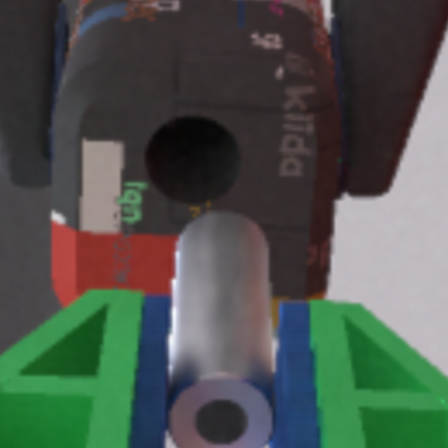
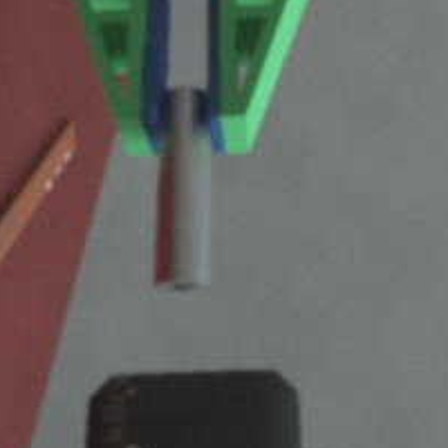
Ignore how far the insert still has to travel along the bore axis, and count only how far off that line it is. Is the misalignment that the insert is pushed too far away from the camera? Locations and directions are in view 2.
Yes
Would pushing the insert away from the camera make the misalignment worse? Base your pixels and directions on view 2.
Yes
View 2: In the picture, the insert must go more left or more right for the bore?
More right
